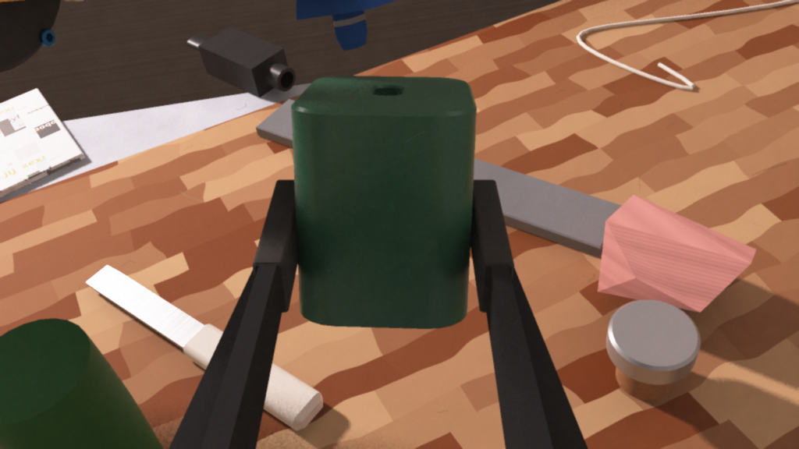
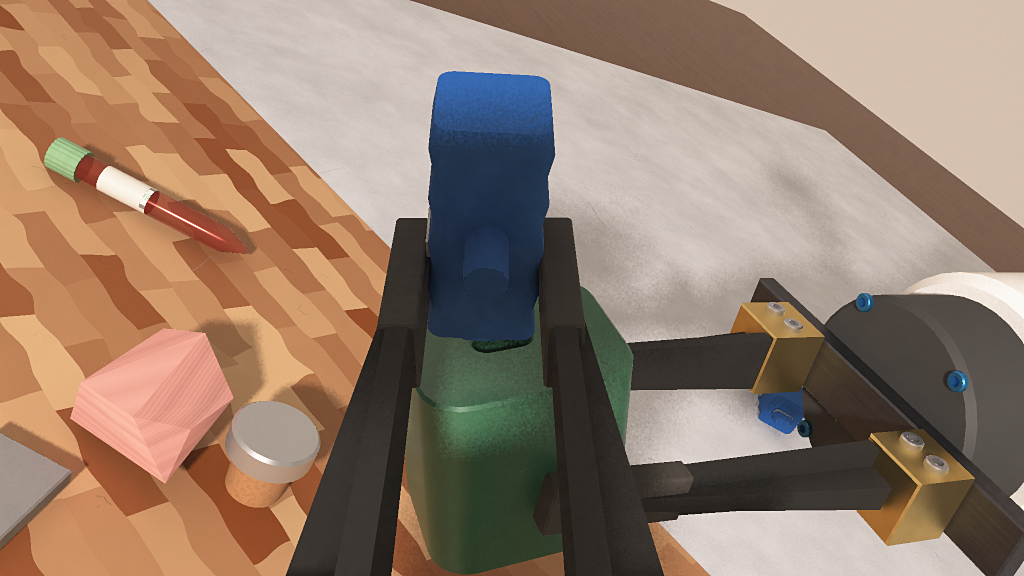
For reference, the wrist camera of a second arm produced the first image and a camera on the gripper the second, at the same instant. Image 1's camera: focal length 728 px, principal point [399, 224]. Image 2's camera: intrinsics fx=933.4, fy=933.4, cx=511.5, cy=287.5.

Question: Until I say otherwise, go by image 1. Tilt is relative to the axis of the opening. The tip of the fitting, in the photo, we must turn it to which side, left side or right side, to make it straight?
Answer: left
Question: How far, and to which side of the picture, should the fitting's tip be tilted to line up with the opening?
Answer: 9.9° to the left
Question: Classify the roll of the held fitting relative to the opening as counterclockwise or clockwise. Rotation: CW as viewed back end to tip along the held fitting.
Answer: clockwise
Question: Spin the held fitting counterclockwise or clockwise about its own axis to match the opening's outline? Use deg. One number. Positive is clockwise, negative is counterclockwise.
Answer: -17.3
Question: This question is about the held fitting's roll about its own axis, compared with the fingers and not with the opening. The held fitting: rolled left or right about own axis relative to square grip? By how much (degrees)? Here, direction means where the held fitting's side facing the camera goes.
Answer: left, 0.3°
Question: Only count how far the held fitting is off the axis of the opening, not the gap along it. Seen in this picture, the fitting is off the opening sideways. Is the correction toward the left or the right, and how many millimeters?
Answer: Toward the right, 7.1 mm
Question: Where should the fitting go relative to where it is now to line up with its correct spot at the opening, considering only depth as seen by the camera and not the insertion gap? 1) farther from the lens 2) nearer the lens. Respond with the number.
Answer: 2
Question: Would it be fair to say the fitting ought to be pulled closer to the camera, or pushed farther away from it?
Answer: pulled
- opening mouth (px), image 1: [387, 90]
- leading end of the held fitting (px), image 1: [354, 46]
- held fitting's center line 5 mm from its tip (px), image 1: [350, 23]
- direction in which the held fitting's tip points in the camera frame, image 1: [0.16, 0.92, 0.35]
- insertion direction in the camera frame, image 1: [-0.01, 0.94, 0.35]
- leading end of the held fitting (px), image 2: [480, 334]
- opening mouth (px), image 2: [501, 339]
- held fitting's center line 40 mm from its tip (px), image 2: [490, 155]
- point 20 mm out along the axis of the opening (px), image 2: [501, 253]
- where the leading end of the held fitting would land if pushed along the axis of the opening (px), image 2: [480, 368]
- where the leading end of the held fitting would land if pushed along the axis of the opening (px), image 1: [354, 84]
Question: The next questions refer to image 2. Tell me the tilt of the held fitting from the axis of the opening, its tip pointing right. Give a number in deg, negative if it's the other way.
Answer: -3.3
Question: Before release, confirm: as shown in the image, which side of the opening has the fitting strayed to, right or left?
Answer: Left
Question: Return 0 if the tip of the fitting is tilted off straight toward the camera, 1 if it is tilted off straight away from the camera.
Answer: 1
